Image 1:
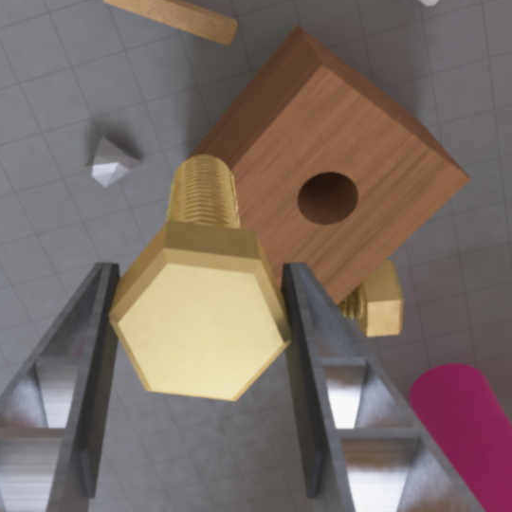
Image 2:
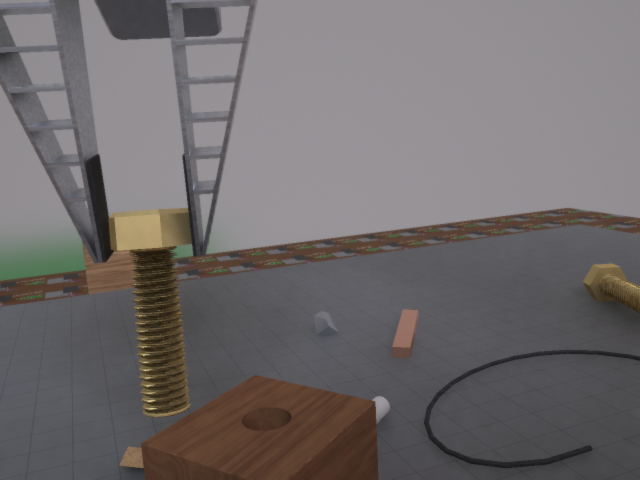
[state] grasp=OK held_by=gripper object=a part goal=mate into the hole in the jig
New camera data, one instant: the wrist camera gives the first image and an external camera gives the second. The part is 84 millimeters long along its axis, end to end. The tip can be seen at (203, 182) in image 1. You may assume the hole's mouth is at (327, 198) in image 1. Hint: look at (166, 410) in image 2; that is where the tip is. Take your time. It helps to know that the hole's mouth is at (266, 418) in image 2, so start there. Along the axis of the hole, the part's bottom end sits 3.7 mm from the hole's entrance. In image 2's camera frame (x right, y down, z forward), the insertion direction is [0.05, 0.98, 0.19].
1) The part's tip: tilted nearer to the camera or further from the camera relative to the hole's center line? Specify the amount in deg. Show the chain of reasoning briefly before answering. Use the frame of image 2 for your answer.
Tip at (166, 410)
50 mm back along its center line: (156, 292)
If it were straight, that would be at (154, 295)
The difference has a component of 4.7 px further from the camera
At about 0.65 px/mm, that's 4.7 / 0.65 = 7.2 mm
Its rear end leans asin(7.2 / 50) = 8° that way, so its tip points nearer to the camera
Answer: 8° nearer
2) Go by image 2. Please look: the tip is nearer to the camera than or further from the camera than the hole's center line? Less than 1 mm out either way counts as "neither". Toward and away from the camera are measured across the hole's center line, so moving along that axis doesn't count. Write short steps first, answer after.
Image 2: tip at (166, 410), hole at (266, 418)
Image 1: tip at (203, 182), hole at (327, 198)
Let g be the gap along the axis, d the offset away from image 2's camera, and s the offset to the right in image 2
s ≈ -40.5 mm
In image 2 it looks 7.7 mm out along the axis: 0.89 g + 0.45 d + 0.04 s = 7.7
In image 1 it looks -18.5 mm out along the axis: 0.53 g - 0.82 d + 0.24 s = -18.5
Solving: g = 3.8 mm, d = 13.2 mm
Answer: further
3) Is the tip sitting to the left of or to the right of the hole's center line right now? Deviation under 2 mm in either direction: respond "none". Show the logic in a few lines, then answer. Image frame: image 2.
Tip at (166, 410), hole at (266, 418)
Gap along the axis ≈ 3.7 mm
Pushed straight in, it lands at (167, 418)
Its miss has a component of 98.7 px to the left
Scale that way ≈ 2.44 px/mm
Offset = 98.7 / 2.44 = 40.5 mm
Answer: left
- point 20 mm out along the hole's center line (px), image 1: (340, 231)
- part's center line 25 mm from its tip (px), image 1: (202, 212)
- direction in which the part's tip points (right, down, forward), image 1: [0.01, -0.28, 0.96]
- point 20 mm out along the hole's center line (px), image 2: (263, 373)
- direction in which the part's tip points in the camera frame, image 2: [0.07, 1.00, 0.05]
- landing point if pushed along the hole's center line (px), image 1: (203, 177)
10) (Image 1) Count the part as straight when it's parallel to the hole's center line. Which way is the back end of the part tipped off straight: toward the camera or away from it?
The back end is tipped toward the camera.
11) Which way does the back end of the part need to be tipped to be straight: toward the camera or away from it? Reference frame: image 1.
The back end needs to be tipped away from the camera.
